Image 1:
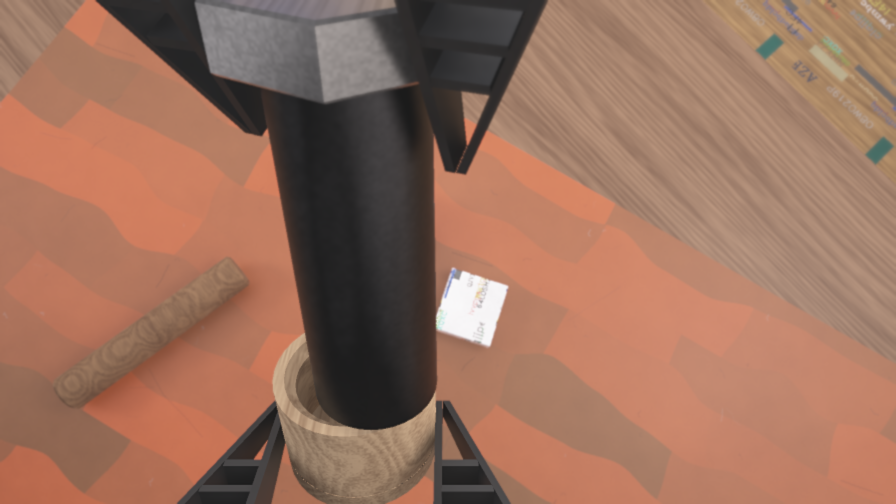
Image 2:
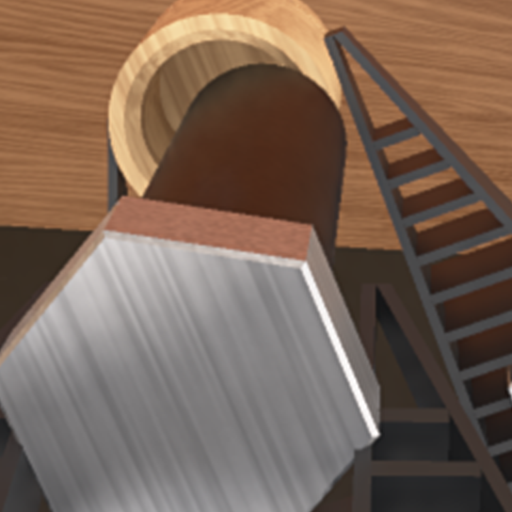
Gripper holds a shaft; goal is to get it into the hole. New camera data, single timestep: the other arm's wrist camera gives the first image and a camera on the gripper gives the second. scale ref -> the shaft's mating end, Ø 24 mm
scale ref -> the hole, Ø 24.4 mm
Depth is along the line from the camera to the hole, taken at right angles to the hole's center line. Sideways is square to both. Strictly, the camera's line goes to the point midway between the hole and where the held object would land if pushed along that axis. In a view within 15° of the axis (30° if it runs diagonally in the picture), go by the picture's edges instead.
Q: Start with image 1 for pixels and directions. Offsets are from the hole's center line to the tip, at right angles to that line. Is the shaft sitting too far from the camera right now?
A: No
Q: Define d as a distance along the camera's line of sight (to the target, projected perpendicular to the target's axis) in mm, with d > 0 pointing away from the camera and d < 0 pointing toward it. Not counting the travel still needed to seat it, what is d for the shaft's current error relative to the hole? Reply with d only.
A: -5.2
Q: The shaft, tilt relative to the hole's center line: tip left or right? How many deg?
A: 0 degrees
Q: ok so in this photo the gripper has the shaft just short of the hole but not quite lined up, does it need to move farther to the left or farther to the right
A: farther to the left
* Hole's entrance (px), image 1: (354, 370)
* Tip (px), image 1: (376, 380)
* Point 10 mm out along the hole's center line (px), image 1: (350, 334)
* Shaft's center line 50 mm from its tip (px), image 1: (354, 154)
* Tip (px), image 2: (264, 143)
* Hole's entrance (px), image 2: (221, 124)
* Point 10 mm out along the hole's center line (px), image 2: (212, 146)
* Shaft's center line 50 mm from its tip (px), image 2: (218, 289)
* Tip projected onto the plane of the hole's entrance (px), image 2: (265, 139)
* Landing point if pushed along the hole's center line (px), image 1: (377, 386)
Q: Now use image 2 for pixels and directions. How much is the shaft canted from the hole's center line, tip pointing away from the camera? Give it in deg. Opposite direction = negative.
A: 0
